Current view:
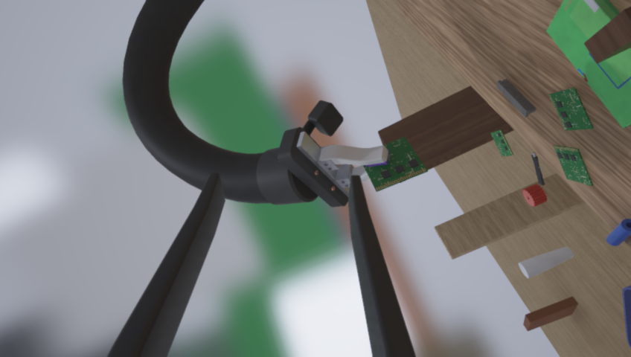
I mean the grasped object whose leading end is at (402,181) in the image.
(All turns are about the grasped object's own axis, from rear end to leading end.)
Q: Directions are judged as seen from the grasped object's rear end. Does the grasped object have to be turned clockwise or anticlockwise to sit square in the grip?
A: Clockwise
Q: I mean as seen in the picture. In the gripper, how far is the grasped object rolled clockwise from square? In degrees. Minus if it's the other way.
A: +16
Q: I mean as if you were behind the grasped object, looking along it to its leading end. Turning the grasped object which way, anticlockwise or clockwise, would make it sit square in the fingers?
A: Clockwise
